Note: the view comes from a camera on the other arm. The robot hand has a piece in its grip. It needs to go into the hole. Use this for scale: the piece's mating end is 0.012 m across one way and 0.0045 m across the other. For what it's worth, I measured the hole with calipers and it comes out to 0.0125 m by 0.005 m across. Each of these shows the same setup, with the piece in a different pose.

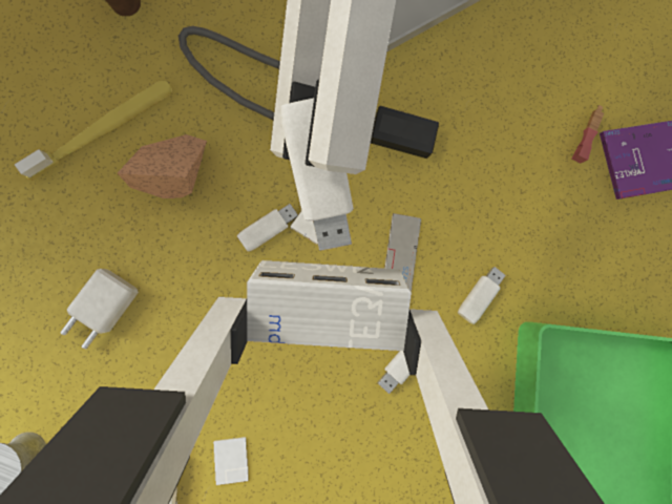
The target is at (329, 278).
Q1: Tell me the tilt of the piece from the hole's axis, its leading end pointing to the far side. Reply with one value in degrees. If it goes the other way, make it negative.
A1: 4.1
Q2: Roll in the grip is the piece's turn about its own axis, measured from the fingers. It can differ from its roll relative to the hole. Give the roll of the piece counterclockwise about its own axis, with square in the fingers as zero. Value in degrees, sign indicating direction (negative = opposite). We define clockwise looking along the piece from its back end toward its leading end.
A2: -29.6
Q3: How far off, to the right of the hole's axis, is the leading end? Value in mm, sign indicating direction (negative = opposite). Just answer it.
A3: 1.3
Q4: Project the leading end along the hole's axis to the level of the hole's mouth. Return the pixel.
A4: (333, 280)

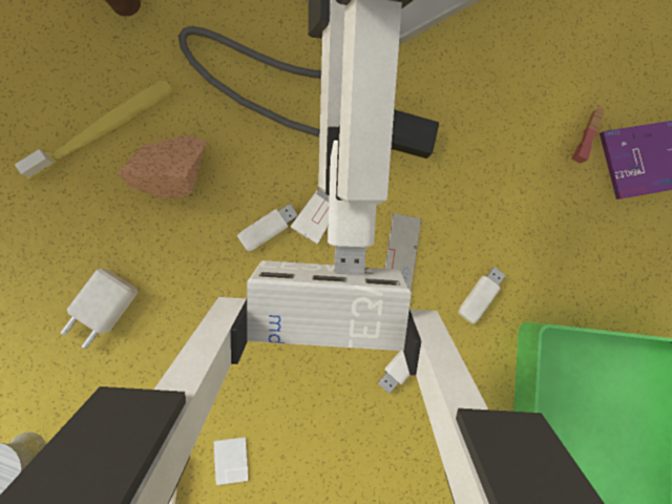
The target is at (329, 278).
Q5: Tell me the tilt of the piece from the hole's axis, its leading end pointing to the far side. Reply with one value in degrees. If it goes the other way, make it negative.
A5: 0.0
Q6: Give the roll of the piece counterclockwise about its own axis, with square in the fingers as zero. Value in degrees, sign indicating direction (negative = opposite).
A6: -17.6
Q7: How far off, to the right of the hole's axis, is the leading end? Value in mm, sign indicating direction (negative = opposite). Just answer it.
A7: 7.3
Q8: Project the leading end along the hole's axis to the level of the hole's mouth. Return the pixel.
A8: (349, 273)

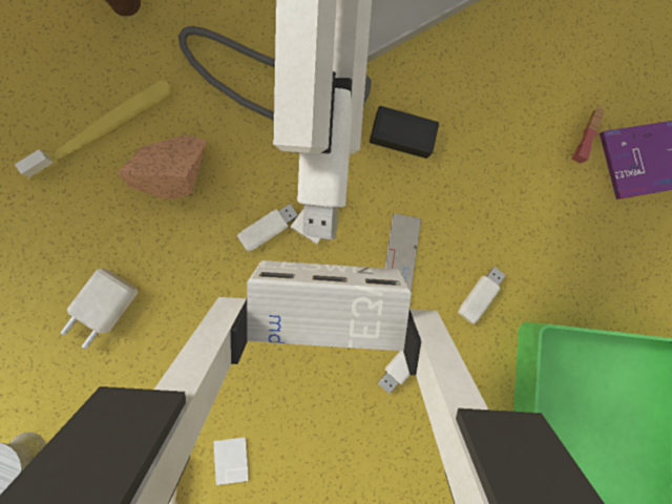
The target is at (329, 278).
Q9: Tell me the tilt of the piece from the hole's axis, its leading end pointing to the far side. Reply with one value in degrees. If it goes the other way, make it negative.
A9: -3.2
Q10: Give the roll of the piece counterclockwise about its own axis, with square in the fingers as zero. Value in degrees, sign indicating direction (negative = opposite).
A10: 0.0
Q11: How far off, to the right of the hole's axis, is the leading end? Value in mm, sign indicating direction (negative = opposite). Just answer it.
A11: -4.8
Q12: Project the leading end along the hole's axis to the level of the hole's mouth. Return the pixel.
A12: (317, 277)

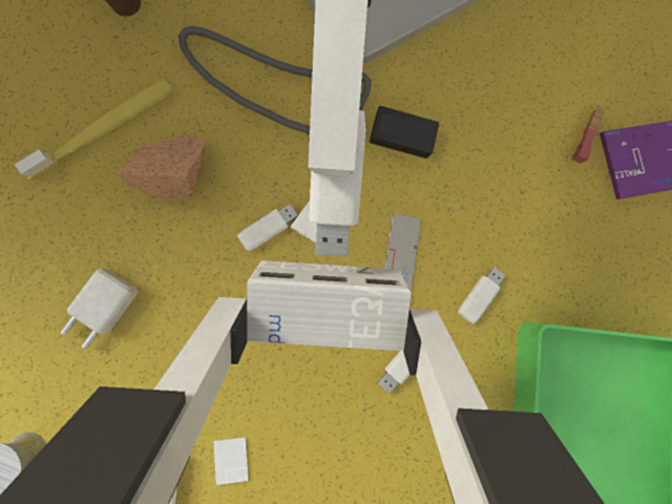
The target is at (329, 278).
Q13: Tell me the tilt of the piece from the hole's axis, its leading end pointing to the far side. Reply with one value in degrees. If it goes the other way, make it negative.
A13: 0.0
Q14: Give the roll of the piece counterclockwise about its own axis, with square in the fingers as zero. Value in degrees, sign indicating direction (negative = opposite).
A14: 0.0
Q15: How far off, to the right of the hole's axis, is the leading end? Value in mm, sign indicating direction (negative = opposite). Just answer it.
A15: 0.0
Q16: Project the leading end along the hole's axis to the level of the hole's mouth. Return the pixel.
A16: (329, 278)

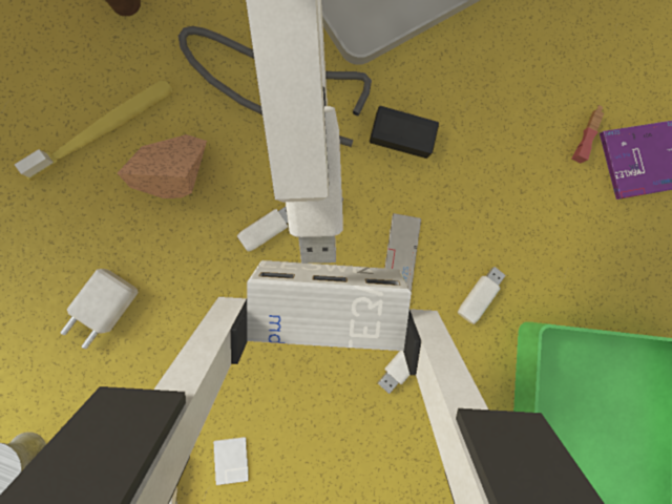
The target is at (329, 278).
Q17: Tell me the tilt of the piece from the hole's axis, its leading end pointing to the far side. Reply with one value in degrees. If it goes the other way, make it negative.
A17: 16.9
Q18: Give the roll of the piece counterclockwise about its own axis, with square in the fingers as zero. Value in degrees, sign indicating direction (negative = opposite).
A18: -1.4
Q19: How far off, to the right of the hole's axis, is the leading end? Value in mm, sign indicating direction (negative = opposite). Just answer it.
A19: -4.4
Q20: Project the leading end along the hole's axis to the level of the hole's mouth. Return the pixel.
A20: (317, 286)

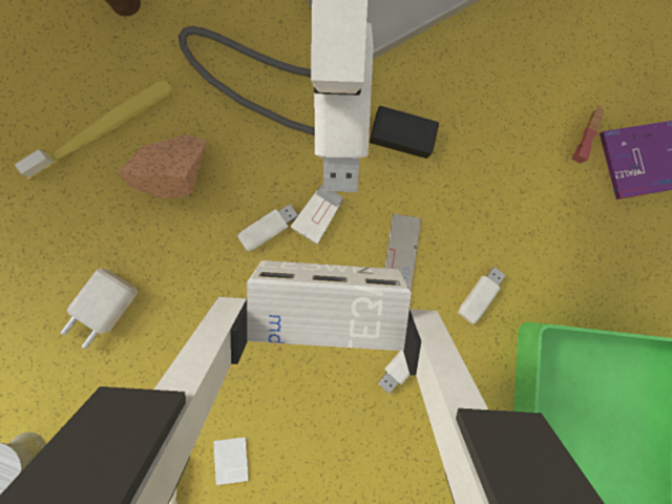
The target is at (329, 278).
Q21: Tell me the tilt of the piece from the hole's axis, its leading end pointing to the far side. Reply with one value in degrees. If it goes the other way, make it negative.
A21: 7.1
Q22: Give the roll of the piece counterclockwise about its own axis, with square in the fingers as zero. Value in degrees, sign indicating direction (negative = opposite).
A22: -0.2
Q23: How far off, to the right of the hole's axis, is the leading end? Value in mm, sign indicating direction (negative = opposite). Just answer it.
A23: 1.7
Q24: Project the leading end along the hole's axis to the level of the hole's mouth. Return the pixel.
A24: (334, 281)

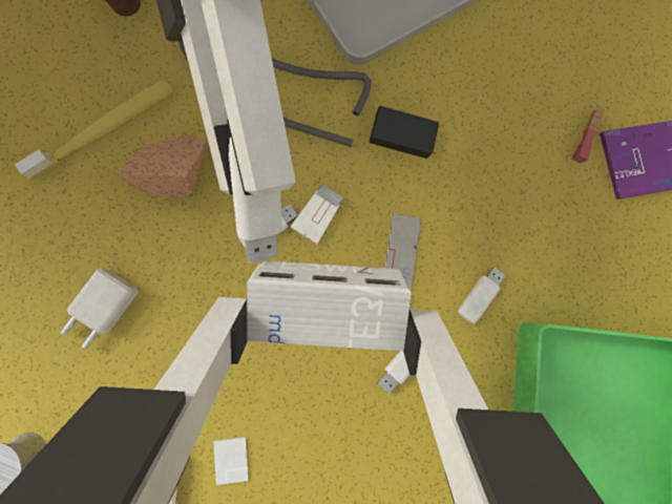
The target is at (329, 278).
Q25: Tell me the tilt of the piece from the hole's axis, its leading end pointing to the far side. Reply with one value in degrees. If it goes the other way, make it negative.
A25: 15.8
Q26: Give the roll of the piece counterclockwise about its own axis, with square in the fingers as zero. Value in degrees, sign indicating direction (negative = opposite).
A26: -1.6
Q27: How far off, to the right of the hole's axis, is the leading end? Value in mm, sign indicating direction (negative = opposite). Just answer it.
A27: -27.3
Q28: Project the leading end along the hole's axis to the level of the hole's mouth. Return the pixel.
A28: (261, 260)

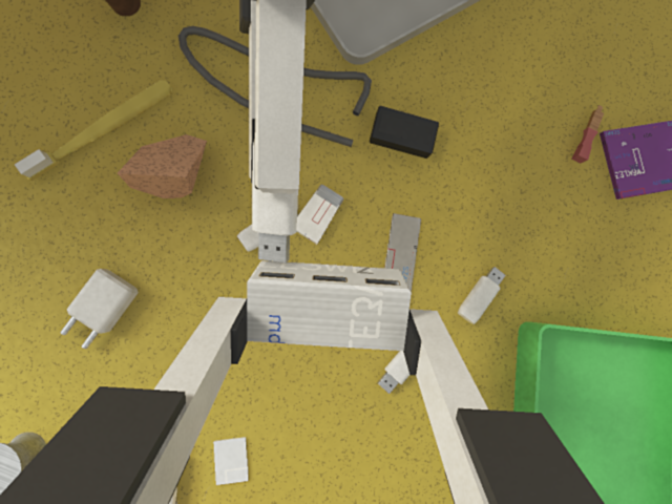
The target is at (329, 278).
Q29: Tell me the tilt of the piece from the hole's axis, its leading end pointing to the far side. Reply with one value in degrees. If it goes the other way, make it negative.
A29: 0.0
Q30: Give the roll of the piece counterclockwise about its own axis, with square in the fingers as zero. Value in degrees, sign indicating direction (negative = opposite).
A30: -28.9
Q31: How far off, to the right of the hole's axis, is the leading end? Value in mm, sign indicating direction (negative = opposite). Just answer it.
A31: -22.5
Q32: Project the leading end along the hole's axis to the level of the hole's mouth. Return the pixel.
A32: (273, 262)
